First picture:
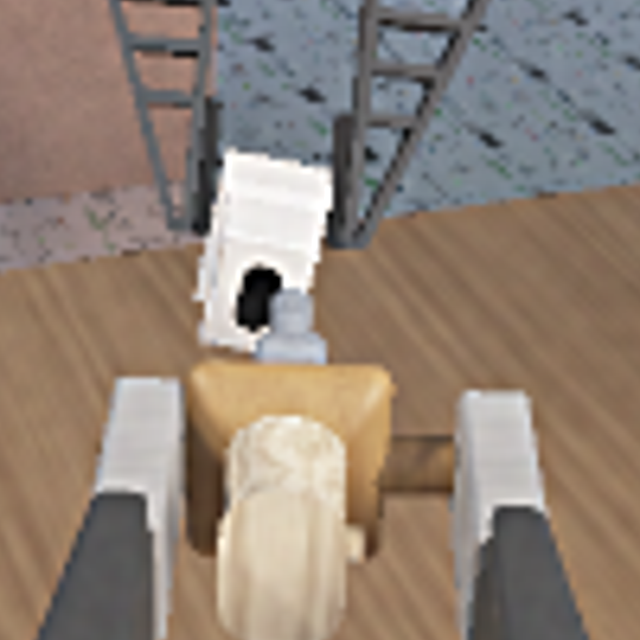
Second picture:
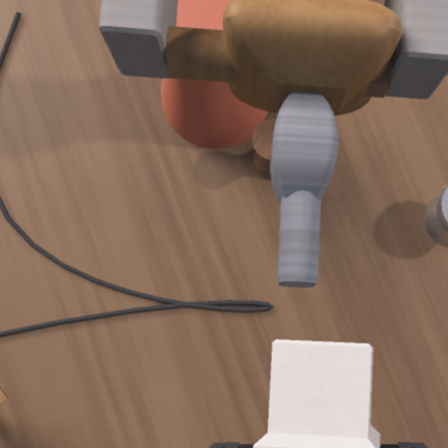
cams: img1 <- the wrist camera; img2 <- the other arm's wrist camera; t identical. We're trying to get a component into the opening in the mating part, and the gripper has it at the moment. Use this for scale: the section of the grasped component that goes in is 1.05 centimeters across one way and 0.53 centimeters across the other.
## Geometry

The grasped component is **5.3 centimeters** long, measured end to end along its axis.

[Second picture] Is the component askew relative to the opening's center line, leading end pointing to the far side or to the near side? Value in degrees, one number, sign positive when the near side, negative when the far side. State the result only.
0
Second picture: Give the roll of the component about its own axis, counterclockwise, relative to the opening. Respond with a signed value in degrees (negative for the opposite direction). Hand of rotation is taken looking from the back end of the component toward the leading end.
+10
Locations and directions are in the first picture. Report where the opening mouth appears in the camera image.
(257, 298)
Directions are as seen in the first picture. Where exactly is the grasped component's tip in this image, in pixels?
(291, 319)
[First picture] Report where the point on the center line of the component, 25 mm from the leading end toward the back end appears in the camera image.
(287, 427)
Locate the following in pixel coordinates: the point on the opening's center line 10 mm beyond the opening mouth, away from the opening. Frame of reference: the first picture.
(254, 336)
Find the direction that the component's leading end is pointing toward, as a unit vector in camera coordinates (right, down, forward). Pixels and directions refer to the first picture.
[0.04, -0.51, 0.86]
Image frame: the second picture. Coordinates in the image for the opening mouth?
(327, 342)
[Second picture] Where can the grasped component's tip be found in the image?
(296, 284)
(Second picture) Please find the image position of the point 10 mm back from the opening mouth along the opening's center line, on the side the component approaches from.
(330, 271)
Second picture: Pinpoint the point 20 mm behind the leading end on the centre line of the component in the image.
(302, 143)
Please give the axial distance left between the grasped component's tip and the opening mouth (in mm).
7.8
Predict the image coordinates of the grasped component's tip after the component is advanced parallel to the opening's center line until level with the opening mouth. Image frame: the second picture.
(294, 340)
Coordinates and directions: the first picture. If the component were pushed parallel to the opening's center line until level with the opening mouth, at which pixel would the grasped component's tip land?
(292, 290)
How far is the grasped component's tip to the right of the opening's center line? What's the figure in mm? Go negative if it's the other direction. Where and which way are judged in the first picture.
+4.7
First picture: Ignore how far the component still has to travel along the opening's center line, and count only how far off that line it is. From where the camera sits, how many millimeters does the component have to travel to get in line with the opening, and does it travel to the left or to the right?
4.7 mm, to the left
